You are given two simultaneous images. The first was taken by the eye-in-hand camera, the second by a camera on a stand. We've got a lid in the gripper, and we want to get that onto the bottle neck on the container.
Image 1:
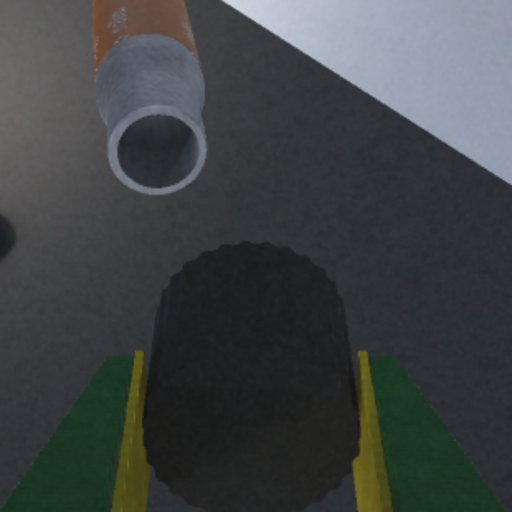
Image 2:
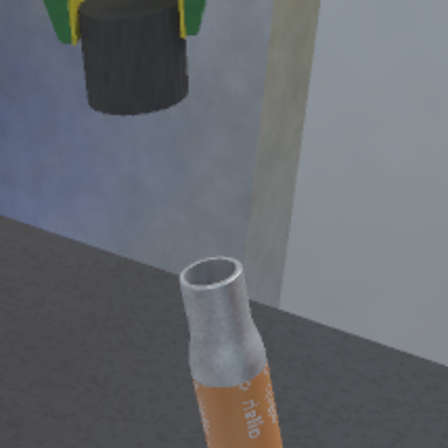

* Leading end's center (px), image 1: [250, 322]
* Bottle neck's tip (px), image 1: [158, 151]
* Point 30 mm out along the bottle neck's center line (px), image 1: [171, 248]
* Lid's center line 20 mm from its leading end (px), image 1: [251, 432]
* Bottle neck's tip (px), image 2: [210, 272]
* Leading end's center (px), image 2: [137, 96]
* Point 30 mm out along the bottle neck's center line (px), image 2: [187, 159]
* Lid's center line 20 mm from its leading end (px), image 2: [130, 6]
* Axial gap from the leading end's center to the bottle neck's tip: 46.4 mm
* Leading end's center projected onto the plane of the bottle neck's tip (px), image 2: [176, 274]
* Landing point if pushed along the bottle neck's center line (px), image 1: [212, 156]
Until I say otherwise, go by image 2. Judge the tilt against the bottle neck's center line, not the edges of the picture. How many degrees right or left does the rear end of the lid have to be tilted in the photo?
7° left.
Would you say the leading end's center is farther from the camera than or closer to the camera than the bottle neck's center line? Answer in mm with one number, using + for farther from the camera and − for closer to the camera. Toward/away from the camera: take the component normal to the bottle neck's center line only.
3.1
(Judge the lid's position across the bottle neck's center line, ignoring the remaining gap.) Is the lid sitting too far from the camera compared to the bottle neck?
Yes
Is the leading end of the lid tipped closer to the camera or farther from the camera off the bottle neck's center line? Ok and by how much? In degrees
Farther, 1 degree
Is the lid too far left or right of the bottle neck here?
left
